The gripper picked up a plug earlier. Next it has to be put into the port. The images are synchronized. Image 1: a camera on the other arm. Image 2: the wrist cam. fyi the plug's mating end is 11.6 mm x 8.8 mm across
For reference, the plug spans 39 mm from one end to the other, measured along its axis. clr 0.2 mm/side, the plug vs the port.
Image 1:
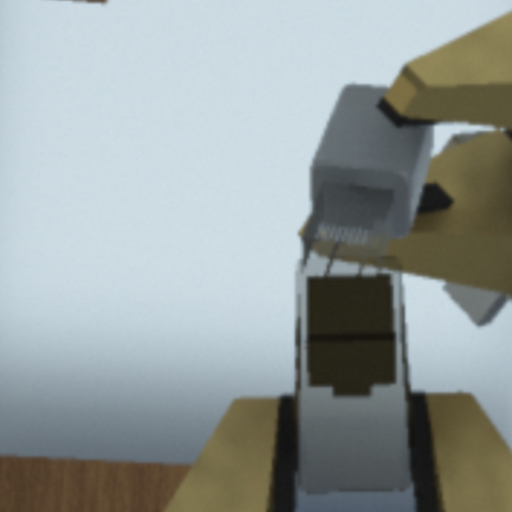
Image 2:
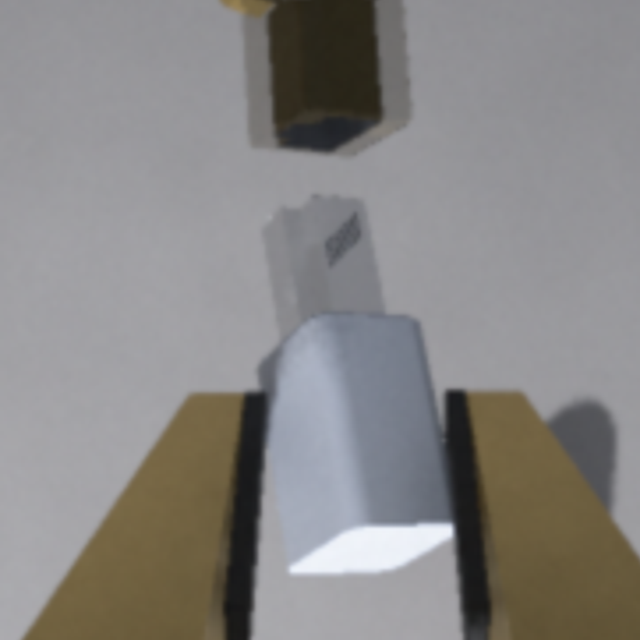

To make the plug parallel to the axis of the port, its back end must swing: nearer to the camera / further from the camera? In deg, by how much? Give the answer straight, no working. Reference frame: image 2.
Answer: further, 11 degrees

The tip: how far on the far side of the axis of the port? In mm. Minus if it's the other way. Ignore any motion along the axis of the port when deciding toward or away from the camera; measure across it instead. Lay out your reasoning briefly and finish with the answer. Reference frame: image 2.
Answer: Image 2: tip at [314, 220], port at [329, 135]
Image 1: tip at [339, 261], port at [349, 293]
Let g be the gap along the axis, d the offset away from image 2's camera, and s the offset to the right in image 2
s ≈ -2.4 mm
In image 2 it looks 9.4 mm out along the axis: 0.95 g + 0.3 d = 9.4
In image 1 it looks -1.5 mm across the axis (right is positive): -0.87 d + 0.5 s = -1.5
Solving: g = 9.8 mm, d = 0.3 mm
Answer: 0.3

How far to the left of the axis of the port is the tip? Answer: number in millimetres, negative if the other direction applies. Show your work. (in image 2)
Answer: Tip at [314, 220], port at [329, 135]
Gap along the axis ≈ 9.8 mm
Pushed straight in, it lands at [309, 137]
Its miss has a component of 20.8 px to the left
Scale that way ≈ 8.78 px/mm
Offset = 20.8 / 8.78 = 2.4 mm
Answer: 2.4

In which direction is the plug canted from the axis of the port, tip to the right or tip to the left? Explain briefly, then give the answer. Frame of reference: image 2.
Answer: Tip at [314, 220]
30 mm back along its center line: [359, 471]
If it were straight, that would be at [330, 485]
The difference has a component of 29.4 px to the right
At about 9.3 px/mm, that's 29.4 / 9.3 = 3.2 mm
Its back end leans asin(3.2 / 30) = 6° that way, so its tip points to the left
Answer: left

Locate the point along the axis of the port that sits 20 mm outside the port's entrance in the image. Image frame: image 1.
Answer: [347, 209]

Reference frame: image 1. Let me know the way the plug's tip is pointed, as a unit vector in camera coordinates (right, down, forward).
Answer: [-0.23, 0.66, -0.71]

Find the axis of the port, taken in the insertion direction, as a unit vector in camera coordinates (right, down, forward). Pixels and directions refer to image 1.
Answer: [-0.01, 0.68, -0.73]

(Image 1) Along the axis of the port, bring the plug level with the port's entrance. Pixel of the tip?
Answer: [340, 304]
